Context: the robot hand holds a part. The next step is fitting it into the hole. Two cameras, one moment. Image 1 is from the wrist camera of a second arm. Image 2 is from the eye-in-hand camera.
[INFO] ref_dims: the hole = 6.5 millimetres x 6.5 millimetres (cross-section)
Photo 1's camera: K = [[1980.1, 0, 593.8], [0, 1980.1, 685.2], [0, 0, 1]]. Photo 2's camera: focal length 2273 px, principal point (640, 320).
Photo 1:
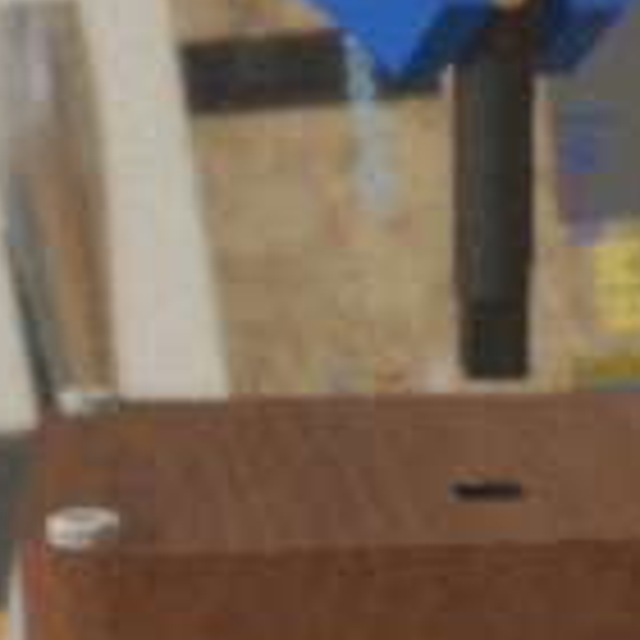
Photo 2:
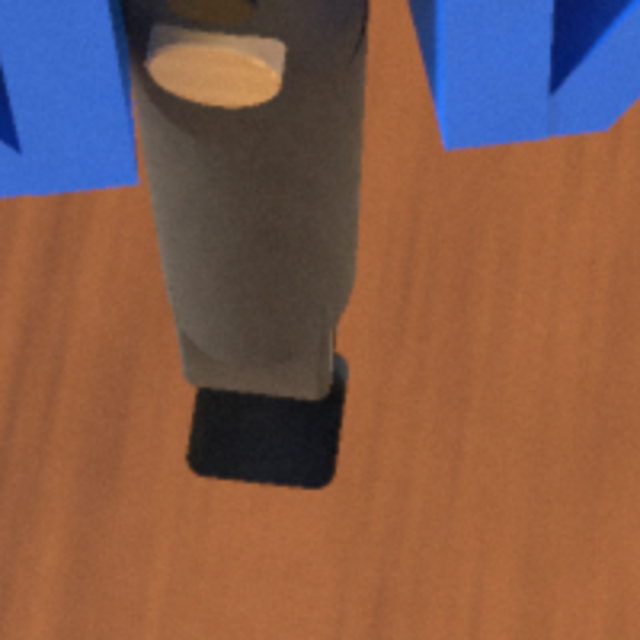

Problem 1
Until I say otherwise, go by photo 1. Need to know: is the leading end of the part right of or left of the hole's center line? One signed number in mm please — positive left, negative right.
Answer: 0.0
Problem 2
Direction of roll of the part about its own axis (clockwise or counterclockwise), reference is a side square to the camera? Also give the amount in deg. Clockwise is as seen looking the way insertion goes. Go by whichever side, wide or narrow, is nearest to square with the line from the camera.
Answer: Can't tell exactly from this view: probably between 19° clockwise and 15° counterclockwise. A closer look or another angle would help.
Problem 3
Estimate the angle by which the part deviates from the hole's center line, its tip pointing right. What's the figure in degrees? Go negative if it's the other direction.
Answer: 0
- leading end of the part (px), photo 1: (492, 377)
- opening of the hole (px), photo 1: (491, 491)
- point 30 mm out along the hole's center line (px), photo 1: (495, 147)
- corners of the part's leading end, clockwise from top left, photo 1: (459, 372), (515, 371), (526, 381), (469, 382)
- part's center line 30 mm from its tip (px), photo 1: (495, 18)
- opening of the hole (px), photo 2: (268, 413)
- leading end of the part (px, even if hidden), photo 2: (265, 330)
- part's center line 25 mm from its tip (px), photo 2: (248, 37)
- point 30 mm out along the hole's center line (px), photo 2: (254, 119)
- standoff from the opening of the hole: 10.3 mm
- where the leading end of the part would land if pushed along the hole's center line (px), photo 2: (268, 411)
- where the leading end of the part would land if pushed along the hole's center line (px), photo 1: (491, 491)
